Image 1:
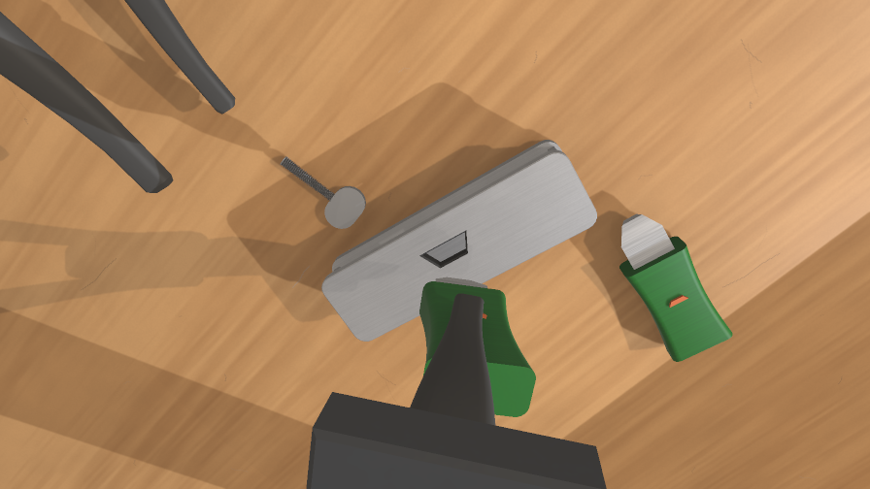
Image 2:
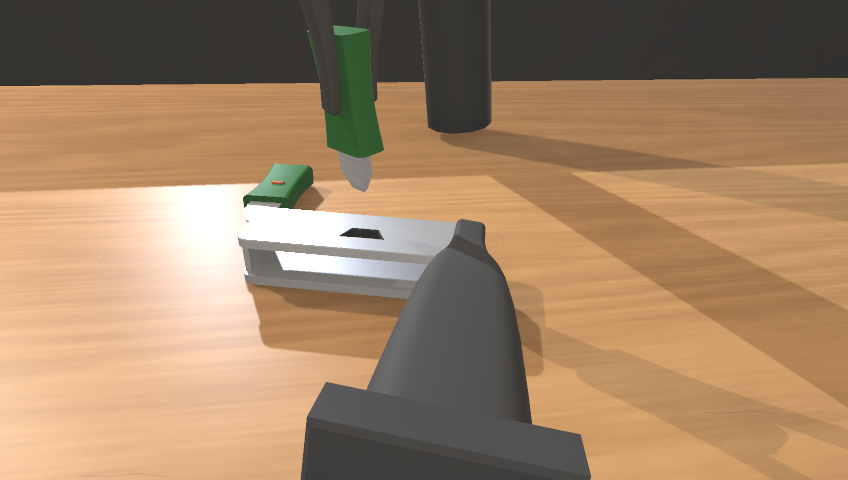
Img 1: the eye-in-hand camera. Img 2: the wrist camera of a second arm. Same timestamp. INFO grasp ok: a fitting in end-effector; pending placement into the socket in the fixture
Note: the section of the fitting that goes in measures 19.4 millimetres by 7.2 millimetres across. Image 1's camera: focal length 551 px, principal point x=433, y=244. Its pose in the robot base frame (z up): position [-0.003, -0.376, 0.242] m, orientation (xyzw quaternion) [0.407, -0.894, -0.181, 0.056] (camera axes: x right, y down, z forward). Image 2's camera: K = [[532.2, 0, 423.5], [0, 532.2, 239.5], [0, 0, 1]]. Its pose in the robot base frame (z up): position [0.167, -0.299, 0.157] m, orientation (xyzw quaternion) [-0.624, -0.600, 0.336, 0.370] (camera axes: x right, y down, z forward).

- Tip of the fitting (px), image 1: x=458, y=282
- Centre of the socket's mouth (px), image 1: x=448, y=252
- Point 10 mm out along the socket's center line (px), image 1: x=447, y=261
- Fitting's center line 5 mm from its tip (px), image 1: x=459, y=287
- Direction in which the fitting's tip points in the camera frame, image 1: [-0.03, -0.31, 0.95]
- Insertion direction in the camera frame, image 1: [0.05, -0.37, 0.93]
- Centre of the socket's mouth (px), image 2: x=363, y=233
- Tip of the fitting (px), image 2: x=361, y=188
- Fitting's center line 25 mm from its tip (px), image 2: x=353, y=139
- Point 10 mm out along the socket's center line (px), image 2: x=362, y=215
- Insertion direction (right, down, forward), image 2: [-0.02, 0.87, 0.50]
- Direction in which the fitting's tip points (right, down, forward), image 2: [0.07, 0.86, 0.50]
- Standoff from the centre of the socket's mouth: 22 mm
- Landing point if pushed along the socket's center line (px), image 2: x=362, y=227
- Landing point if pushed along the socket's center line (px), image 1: x=458, y=260

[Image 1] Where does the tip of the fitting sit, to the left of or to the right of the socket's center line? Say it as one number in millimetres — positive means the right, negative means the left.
+4

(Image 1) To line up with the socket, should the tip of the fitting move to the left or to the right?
Left

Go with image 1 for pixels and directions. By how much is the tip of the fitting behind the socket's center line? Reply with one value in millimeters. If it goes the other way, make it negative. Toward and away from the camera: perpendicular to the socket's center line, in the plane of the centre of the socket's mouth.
+4

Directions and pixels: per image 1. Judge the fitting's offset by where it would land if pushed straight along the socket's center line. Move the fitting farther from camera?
No

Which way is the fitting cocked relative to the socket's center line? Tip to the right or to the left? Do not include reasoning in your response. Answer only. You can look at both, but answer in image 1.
Left

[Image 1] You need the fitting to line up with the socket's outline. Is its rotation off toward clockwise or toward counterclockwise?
It's off toward clockwise.

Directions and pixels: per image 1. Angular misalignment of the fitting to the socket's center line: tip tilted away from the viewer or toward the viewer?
Away

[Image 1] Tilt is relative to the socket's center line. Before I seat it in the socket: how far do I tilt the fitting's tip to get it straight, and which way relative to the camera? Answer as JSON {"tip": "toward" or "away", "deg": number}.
{"tip": "toward", "deg": 4}

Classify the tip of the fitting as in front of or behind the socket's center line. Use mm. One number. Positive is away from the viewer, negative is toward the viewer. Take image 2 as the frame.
+6

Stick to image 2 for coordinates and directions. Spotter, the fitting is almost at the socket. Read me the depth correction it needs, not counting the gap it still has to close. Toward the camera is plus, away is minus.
+6 mm
